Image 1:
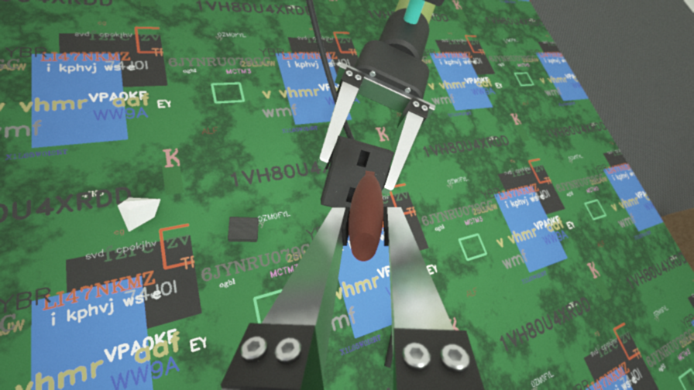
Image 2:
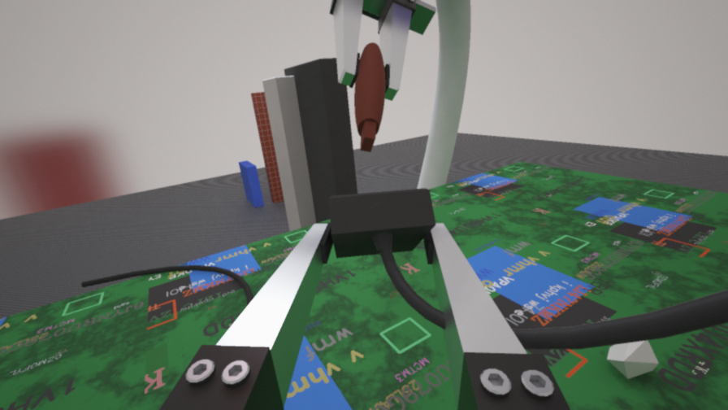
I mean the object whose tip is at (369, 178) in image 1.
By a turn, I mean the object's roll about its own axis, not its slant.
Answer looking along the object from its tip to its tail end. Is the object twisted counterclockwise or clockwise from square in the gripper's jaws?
Counterclockwise
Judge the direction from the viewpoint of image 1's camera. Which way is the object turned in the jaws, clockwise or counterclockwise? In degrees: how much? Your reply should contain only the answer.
9 degrees clockwise
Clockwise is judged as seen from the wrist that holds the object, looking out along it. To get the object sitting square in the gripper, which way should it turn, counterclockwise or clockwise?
Counterclockwise
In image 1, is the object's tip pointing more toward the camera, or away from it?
Away
